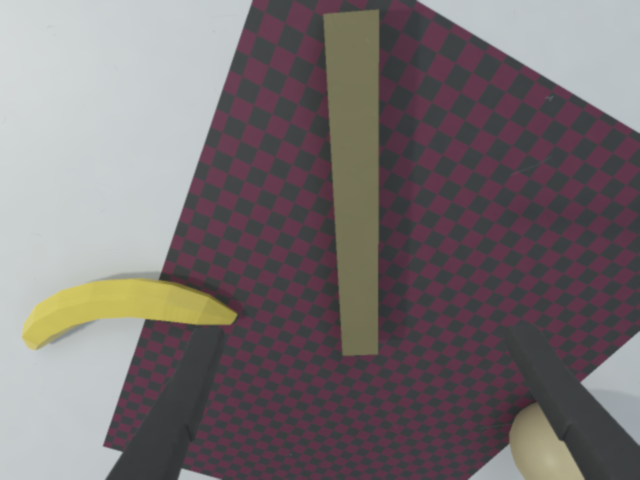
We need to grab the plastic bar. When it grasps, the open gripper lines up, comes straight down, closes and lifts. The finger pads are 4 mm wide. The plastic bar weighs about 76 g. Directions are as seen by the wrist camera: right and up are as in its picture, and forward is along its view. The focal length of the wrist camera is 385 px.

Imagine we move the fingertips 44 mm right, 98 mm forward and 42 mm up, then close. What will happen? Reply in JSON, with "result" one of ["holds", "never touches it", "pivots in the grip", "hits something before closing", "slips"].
{"result": "hits something before closing"}

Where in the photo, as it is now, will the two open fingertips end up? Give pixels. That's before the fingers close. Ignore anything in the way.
(347, 216) and (499, 213)
